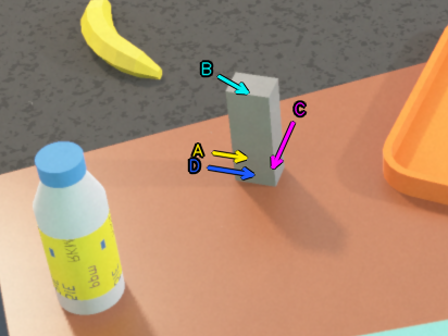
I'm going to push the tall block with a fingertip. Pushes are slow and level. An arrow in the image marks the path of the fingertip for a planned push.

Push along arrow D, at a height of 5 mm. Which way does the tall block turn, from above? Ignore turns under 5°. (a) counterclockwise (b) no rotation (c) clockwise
a
